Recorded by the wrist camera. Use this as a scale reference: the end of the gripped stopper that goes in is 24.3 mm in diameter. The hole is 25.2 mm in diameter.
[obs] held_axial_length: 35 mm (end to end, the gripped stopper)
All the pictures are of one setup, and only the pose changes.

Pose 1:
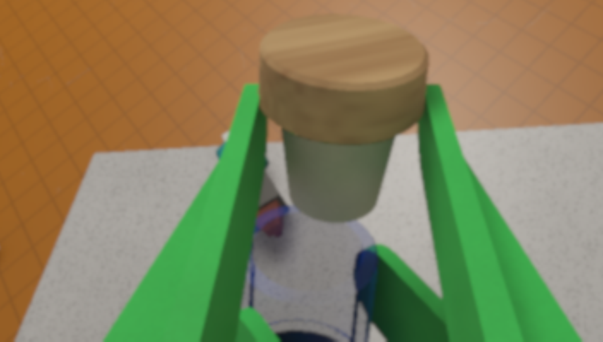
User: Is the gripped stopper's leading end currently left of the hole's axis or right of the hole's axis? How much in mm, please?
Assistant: right, 4.7 mm

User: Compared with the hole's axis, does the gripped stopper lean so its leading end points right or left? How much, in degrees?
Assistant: 0°

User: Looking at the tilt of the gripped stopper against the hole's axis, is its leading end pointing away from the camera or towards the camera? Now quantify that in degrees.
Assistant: 0°
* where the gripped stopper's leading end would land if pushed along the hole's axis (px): [328, 258]

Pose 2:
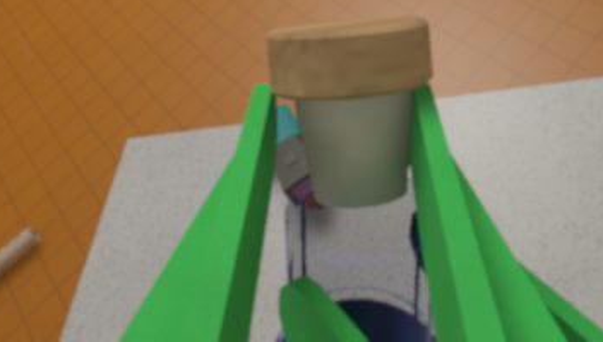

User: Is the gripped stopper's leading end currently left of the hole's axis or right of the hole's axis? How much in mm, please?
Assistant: 0.0 mm

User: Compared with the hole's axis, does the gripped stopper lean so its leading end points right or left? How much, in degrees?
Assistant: right, 5°

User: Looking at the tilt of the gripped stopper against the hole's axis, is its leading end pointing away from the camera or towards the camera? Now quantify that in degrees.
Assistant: towards, 20°
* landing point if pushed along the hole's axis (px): [361, 210]
